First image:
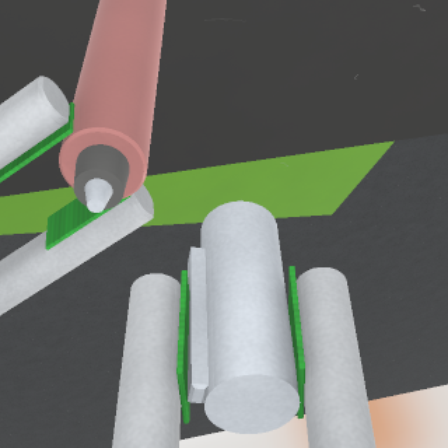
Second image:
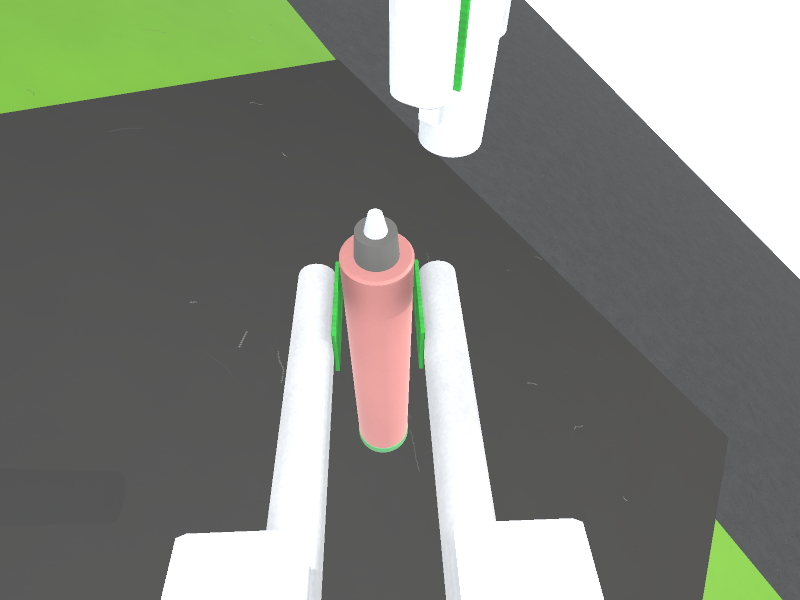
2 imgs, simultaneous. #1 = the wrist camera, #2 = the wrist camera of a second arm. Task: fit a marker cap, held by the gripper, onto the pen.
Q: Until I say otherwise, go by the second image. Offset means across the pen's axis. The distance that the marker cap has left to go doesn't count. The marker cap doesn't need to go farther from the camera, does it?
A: No, it doesn't.
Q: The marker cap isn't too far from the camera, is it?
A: Yes, it is.
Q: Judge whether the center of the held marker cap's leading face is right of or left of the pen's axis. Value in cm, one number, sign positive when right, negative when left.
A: 1.54
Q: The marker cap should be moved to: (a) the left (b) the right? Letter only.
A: a
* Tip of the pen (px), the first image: x=95, y=206
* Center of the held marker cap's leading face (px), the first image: x=239, y=231
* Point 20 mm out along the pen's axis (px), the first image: x=81, y=279
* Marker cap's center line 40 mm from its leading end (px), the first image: x=252, y=403
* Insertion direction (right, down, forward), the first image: [-0.03, -0.70, 0.72]
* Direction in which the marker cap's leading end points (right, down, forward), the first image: [-0.06, -0.70, 0.71]
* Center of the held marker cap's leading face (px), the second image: x=449, y=138
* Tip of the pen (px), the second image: x=375, y=213
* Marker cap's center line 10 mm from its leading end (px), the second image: x=454, y=98
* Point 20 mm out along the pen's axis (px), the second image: x=371, y=131
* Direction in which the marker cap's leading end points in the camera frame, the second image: [-0.03, 0.61, 0.79]
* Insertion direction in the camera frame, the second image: [-0.01, 0.60, 0.80]
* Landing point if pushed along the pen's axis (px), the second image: x=448, y=149
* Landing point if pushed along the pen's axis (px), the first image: x=238, y=220
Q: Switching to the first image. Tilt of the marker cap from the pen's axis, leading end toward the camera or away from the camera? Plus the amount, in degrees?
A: 0°
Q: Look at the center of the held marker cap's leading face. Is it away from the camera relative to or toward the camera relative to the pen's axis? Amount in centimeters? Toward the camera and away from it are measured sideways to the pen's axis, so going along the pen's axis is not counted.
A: Away, 0.05 cm
